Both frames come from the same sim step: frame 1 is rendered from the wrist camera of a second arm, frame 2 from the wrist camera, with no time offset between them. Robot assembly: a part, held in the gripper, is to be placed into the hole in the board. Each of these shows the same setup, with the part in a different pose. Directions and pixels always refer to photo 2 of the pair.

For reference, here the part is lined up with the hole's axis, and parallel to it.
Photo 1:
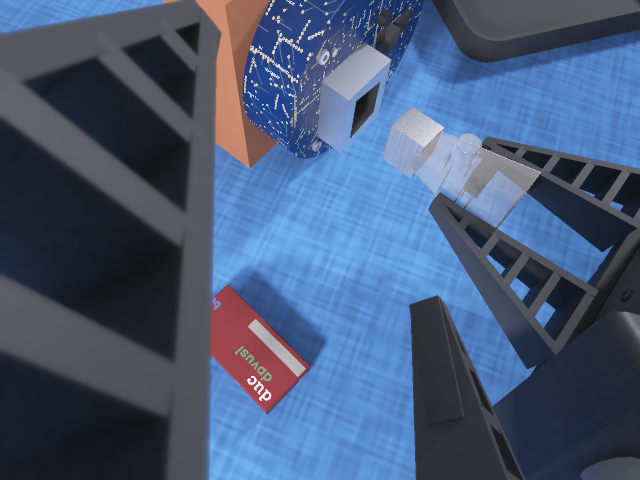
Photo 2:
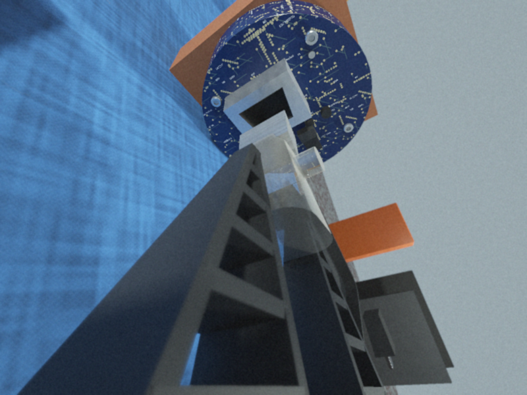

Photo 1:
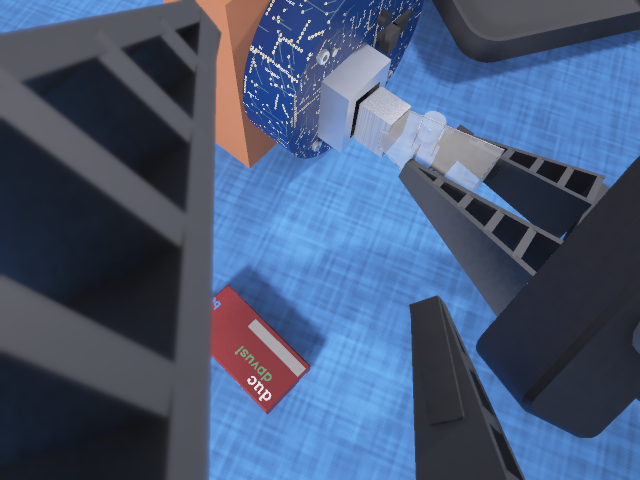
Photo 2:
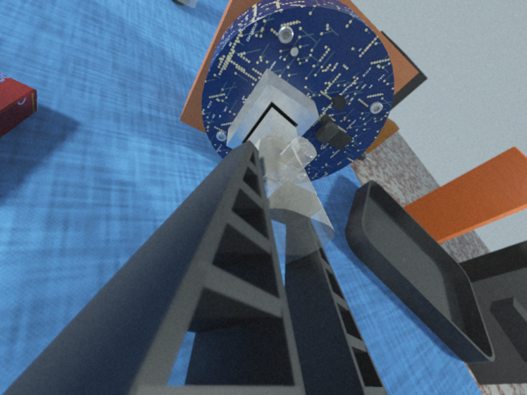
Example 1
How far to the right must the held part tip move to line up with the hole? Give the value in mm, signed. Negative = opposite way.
0.1
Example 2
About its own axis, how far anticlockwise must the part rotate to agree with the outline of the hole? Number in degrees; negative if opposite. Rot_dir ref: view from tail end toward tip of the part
0
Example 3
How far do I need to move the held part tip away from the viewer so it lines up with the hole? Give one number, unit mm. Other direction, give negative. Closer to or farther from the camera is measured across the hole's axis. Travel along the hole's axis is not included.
-0.1
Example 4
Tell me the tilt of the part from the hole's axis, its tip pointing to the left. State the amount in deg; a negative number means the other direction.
0
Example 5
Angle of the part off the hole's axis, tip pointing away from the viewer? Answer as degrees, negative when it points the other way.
0
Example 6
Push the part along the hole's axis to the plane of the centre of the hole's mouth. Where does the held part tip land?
(270, 132)

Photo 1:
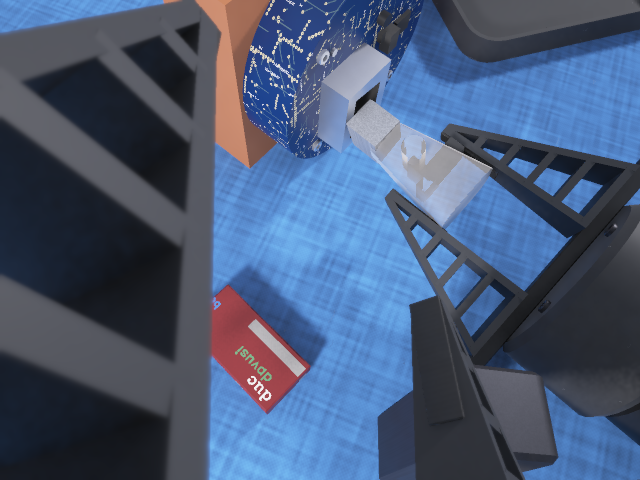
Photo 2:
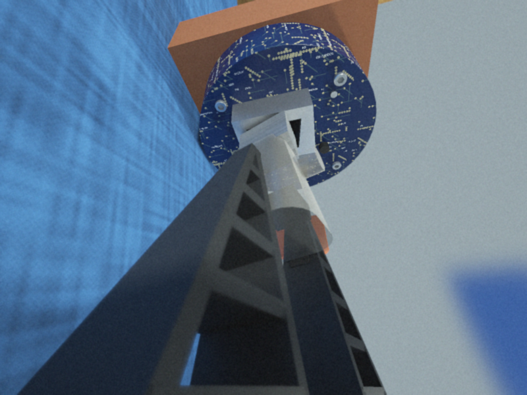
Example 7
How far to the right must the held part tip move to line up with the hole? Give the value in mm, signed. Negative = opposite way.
2.9
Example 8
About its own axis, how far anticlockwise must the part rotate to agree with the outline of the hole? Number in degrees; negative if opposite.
-20
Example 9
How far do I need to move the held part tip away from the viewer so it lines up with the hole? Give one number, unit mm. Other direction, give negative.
4.1
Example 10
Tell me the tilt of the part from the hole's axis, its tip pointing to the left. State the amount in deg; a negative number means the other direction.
0
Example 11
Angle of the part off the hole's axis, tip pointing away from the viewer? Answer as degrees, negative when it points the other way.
3
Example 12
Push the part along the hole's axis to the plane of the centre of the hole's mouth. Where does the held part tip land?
(269, 132)
